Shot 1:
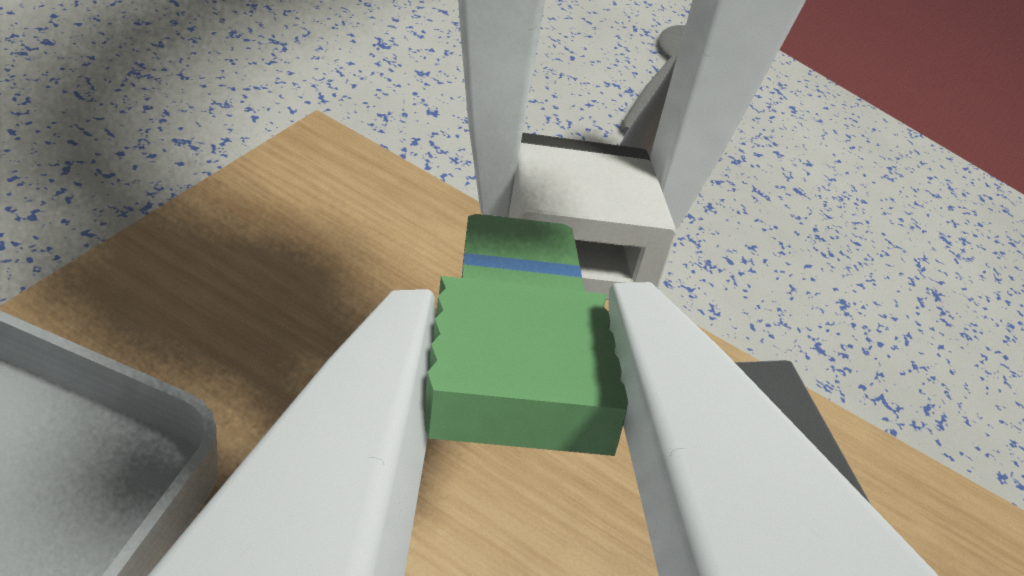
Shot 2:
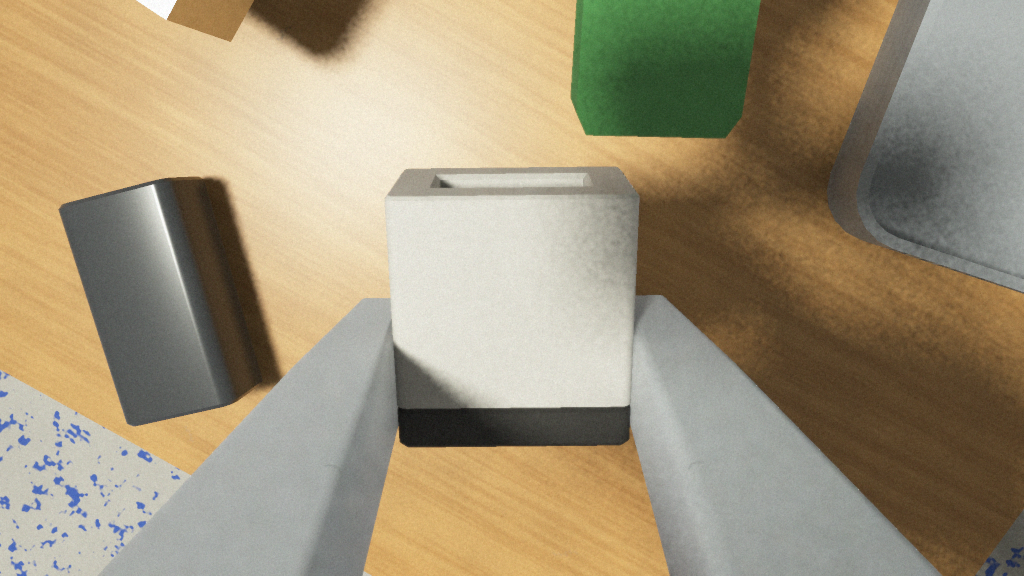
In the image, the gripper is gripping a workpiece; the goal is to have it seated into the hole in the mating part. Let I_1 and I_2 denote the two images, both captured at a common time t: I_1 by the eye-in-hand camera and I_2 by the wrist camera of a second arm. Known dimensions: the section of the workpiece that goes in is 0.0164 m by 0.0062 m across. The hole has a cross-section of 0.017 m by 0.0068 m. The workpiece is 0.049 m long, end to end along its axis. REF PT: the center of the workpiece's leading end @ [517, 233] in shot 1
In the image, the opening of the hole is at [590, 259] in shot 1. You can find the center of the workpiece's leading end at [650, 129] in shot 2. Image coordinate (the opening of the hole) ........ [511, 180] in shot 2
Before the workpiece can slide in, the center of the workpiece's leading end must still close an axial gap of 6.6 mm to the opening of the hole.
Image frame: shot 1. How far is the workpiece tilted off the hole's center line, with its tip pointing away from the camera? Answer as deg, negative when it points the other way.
8
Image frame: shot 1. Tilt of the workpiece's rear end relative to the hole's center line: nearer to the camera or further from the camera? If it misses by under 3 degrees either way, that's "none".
Nearer
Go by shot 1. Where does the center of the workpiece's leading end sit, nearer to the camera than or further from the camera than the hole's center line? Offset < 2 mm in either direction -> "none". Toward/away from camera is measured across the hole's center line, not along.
Nearer
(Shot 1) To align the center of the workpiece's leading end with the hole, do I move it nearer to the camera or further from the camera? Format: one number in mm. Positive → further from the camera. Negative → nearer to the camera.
12
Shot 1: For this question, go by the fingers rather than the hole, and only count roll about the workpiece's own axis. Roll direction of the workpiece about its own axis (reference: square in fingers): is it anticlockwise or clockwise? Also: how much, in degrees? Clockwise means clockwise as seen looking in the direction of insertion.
9 degrees clockwise
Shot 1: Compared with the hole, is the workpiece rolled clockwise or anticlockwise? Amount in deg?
1 degree anticlockwise
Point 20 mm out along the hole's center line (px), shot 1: [604, 333]
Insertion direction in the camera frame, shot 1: [-0.03, -0.60, 0.80]
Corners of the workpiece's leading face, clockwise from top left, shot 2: [580, 121], [711, 124], [725, 138], [585, 135]
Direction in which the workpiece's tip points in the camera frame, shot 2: [-0.03, 0.89, 0.45]
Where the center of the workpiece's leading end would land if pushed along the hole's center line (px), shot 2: [648, 193]
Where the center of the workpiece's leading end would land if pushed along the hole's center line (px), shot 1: [515, 212]
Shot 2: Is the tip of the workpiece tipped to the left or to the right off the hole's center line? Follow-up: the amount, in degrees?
3 degrees left
